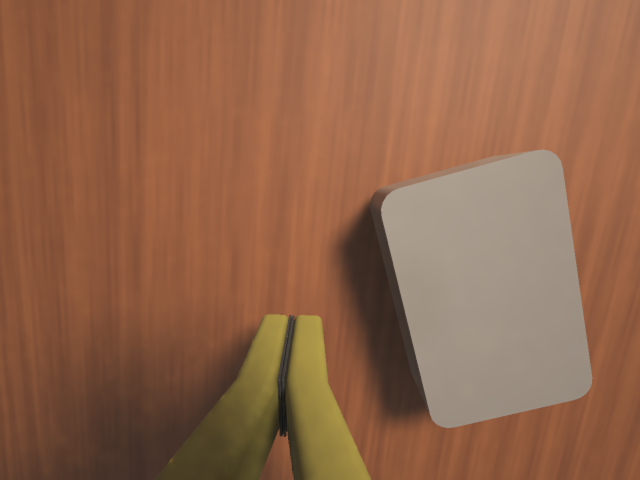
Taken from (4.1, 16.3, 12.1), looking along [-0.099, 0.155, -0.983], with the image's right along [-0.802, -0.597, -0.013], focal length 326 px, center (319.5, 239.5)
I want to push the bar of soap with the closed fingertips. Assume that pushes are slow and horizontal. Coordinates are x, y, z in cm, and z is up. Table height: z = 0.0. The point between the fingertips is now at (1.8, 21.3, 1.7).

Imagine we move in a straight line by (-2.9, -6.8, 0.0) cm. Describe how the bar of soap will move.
It slides, and turns clockwise by about 40° (seen from above).
